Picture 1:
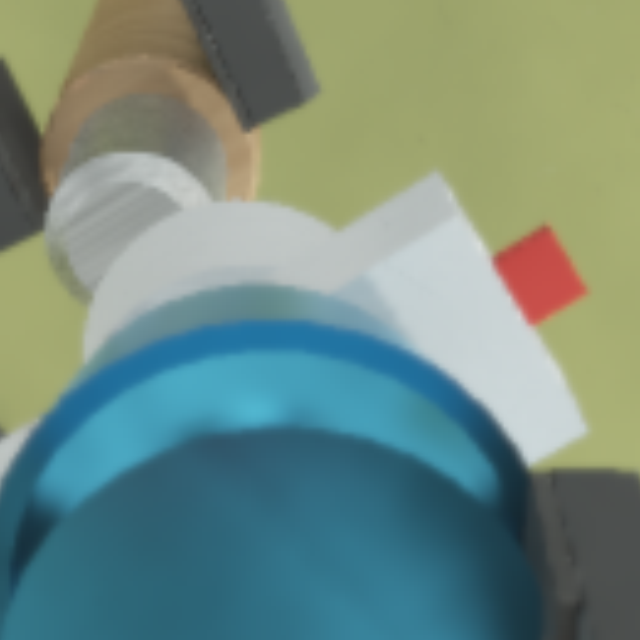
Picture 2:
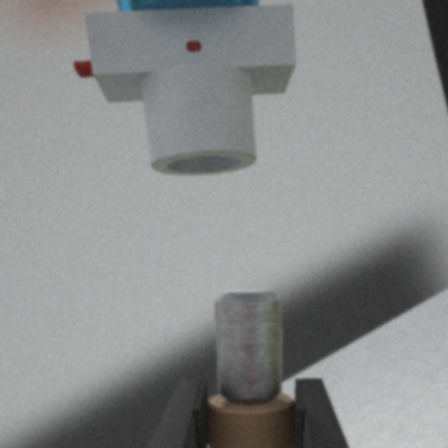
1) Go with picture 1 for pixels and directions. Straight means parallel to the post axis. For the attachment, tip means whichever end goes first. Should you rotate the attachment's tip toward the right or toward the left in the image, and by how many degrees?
Toward the right, 4°
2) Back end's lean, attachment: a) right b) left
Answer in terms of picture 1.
a
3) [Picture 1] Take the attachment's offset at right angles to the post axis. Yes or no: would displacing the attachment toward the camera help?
No
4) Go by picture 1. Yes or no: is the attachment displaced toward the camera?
Yes
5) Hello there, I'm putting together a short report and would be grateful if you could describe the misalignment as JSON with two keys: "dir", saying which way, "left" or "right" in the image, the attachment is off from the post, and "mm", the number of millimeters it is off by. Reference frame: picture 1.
{"dir": "right", "mm": 10}
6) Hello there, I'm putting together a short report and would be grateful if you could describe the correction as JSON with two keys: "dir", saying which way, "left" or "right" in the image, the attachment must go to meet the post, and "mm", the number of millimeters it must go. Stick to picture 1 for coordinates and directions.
{"dir": "left", "mm": 10}
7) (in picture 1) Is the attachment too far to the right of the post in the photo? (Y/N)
Y
